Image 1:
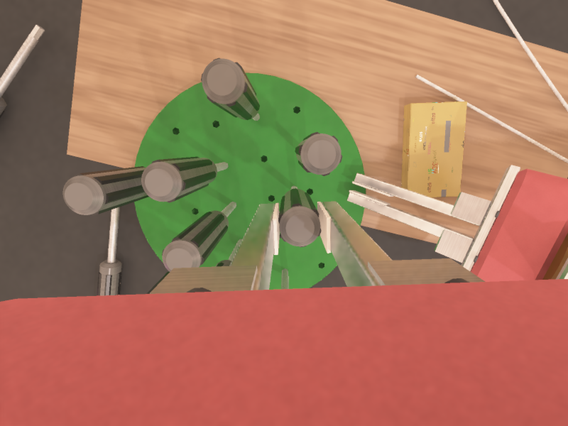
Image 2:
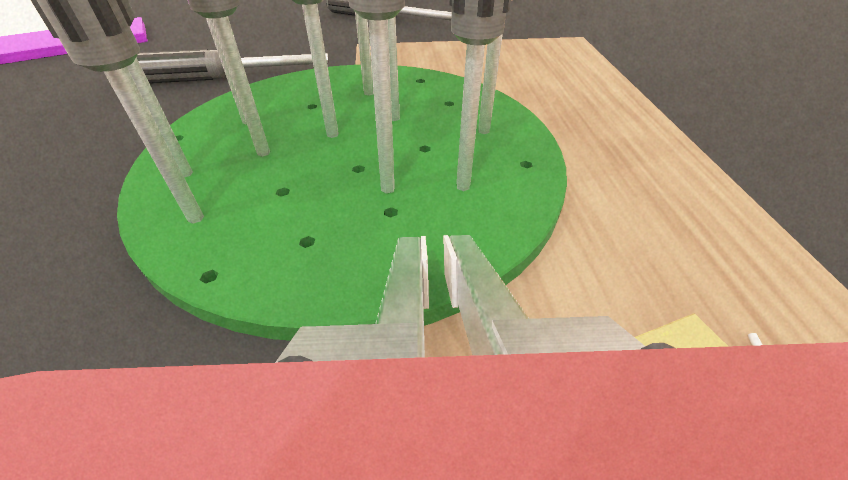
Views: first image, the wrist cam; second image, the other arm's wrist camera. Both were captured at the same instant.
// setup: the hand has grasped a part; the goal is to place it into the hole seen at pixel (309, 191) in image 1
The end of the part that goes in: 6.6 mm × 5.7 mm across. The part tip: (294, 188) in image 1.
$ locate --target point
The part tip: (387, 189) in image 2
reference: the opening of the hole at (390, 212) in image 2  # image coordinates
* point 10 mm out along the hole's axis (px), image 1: (310, 193)
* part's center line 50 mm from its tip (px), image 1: (295, 196)
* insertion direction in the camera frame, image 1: [-0.01, -0.19, 0.98]
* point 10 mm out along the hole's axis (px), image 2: (389, 194)
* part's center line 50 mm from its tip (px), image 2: (381, 84)
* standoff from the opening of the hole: 0.6 mm
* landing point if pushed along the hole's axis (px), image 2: (387, 190)
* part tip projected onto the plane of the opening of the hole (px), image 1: (294, 188)

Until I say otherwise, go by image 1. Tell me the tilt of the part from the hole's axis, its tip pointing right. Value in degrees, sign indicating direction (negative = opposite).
0

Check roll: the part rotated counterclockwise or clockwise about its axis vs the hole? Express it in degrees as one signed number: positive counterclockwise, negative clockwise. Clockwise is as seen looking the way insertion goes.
-8

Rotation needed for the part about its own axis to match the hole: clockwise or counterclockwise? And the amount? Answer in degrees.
counterclockwise, 8°

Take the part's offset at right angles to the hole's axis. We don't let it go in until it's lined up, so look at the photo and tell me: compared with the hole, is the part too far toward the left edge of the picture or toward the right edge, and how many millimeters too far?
Toward the left edge, 15.0 mm

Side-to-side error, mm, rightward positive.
-15.0 mm

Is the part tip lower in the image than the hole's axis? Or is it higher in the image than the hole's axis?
higher

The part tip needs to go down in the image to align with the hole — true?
yes

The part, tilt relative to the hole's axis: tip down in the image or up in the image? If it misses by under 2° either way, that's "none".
none

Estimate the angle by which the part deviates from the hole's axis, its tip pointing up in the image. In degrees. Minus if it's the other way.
-1

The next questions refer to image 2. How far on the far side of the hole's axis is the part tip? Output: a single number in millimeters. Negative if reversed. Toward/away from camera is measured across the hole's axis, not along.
15.3

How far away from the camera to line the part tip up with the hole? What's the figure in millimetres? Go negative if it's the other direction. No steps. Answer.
-15.3
